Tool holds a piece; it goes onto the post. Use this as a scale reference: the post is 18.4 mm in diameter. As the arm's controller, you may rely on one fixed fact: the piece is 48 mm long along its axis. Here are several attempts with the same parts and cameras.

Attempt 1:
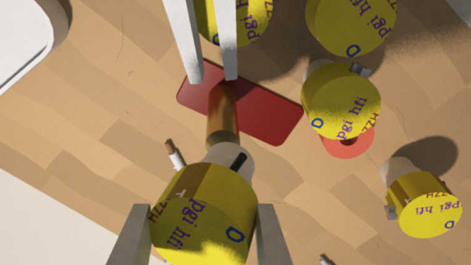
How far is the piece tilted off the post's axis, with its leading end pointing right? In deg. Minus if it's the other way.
+16
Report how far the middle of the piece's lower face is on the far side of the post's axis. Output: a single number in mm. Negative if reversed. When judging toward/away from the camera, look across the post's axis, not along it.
-0.5
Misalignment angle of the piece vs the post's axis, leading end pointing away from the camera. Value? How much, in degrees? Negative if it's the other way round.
+1
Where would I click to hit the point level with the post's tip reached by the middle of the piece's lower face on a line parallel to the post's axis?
x=229, y=144

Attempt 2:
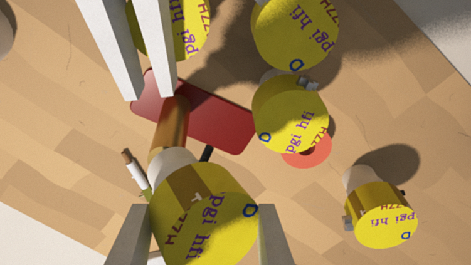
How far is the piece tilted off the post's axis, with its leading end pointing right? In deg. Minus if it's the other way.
-24
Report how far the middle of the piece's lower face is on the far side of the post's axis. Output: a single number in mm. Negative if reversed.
-4.8
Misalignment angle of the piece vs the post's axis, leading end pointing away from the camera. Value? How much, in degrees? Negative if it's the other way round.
+10
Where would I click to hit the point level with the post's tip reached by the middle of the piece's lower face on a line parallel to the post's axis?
x=174, y=155

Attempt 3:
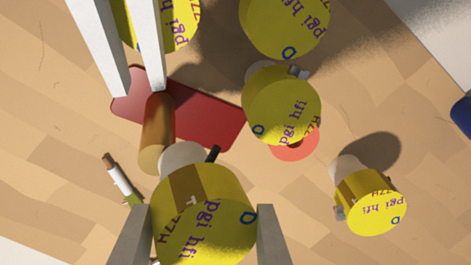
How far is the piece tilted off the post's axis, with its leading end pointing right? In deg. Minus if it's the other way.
-10
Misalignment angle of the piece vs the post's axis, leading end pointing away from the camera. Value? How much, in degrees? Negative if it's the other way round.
0
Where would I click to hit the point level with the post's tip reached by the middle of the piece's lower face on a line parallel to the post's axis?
x=183, y=159

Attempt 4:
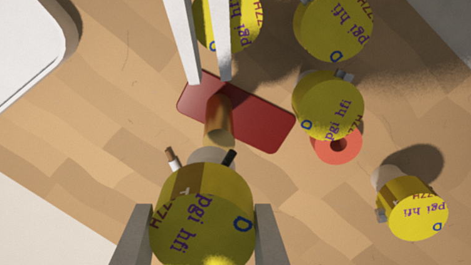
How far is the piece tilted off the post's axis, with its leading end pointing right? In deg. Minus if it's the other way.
+2
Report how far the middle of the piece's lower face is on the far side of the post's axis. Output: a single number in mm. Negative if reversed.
-1.5
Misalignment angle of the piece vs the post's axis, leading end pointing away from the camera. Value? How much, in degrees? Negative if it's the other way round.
0
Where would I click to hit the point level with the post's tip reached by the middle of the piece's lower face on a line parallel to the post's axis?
x=211, y=140

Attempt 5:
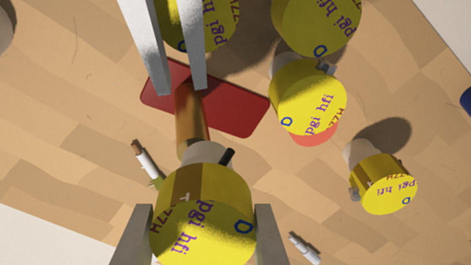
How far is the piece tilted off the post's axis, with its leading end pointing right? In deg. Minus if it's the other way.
+7
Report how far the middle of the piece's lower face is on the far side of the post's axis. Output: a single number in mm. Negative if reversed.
-2.5
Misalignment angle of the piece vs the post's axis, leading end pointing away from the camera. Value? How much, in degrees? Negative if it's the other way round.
+6
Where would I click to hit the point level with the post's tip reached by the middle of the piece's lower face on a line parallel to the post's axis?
x=204, y=146

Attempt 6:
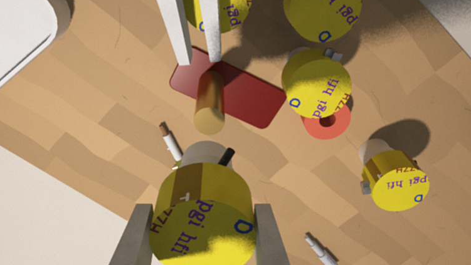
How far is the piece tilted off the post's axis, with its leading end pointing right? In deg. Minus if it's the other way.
0
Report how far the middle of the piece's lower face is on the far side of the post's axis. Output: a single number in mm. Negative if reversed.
0.0
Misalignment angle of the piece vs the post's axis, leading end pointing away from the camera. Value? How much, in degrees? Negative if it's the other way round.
0
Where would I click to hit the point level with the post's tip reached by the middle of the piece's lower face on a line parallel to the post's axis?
x=209, y=121

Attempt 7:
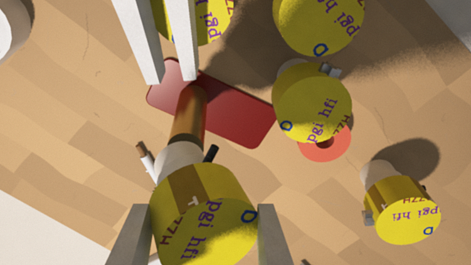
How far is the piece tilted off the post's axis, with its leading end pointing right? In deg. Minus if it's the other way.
-20
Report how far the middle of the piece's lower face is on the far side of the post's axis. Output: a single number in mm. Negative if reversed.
+1.8
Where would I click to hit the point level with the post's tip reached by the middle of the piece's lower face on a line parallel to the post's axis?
x=181, y=151

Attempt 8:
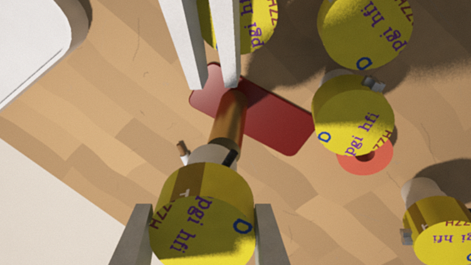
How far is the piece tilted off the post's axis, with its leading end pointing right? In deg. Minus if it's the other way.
-4
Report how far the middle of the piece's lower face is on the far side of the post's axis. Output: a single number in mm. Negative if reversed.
0.0
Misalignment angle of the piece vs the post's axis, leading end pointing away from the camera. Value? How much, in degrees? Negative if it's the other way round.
+4
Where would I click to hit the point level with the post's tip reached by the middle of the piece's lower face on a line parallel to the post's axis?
x=215, y=150
